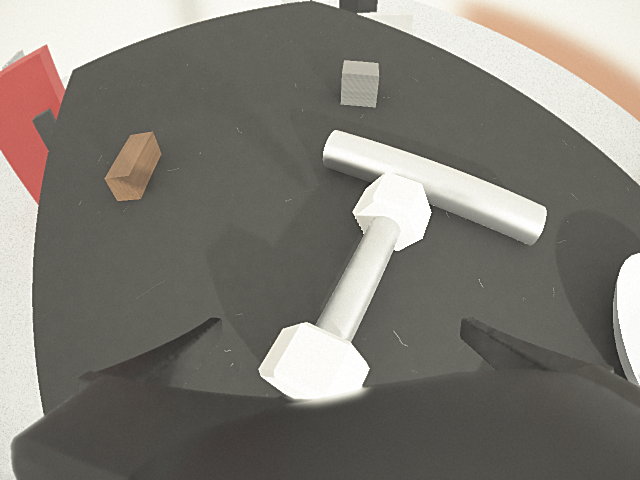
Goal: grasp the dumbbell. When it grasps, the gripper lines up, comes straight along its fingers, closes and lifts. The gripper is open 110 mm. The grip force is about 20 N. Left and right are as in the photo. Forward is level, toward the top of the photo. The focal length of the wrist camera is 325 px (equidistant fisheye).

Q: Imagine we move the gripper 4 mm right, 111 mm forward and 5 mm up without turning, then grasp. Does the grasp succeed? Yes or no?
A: No

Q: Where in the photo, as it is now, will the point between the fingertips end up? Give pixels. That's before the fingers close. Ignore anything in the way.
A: [342, 159]

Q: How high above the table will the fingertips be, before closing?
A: 80 mm
